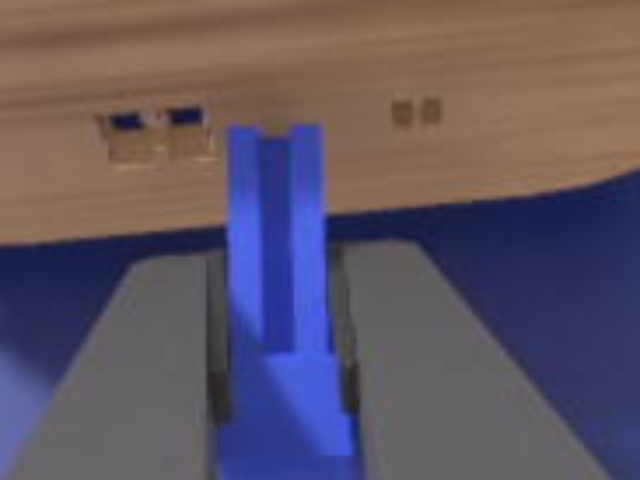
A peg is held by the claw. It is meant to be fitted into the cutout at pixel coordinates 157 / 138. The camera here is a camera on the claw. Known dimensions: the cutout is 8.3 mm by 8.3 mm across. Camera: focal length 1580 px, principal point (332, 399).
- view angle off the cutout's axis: 60 degrees
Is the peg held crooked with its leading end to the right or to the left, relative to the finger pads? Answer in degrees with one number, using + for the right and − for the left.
3
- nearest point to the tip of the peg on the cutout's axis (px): (158, 168)
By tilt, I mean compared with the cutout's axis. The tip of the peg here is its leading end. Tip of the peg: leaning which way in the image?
Right
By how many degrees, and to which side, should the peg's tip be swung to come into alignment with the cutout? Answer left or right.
2 degrees, left
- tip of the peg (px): (274, 142)
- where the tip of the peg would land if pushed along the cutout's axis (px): (272, 112)
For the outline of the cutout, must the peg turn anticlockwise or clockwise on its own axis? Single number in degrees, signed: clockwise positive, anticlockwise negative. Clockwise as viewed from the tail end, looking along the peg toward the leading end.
-3
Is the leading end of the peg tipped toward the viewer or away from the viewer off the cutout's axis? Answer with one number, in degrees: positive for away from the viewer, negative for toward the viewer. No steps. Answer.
-8
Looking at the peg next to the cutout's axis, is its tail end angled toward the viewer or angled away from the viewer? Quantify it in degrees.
away, 8 degrees
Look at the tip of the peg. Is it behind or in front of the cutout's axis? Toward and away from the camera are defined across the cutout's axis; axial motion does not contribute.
in front
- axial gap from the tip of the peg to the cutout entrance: 2.7 mm
